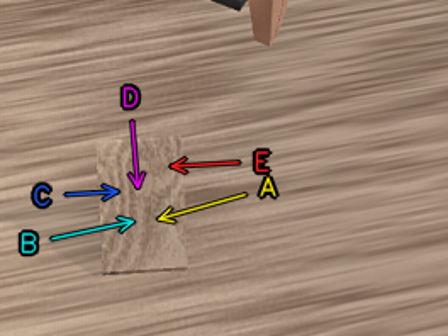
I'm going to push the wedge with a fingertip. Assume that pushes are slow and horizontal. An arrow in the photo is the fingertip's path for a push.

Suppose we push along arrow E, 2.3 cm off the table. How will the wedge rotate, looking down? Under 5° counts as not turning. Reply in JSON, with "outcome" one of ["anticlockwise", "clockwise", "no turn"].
{"outcome": "anticlockwise"}
